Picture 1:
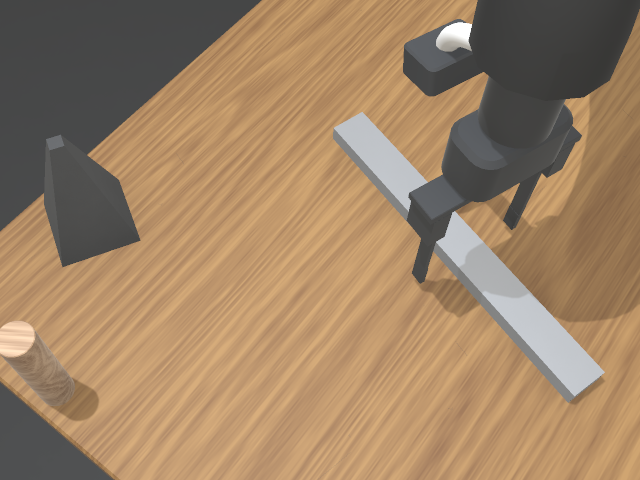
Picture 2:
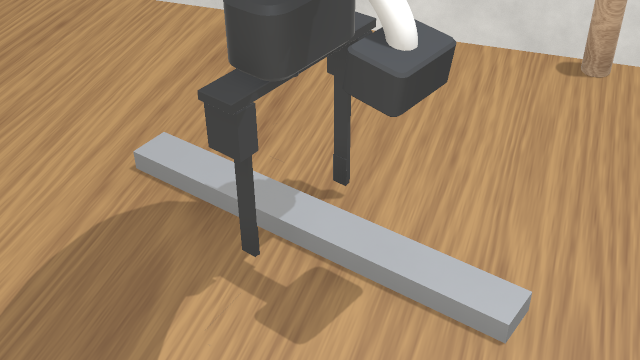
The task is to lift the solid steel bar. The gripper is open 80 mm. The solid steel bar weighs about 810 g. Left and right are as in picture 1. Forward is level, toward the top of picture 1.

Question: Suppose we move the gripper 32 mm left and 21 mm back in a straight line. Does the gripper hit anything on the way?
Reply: Yes.
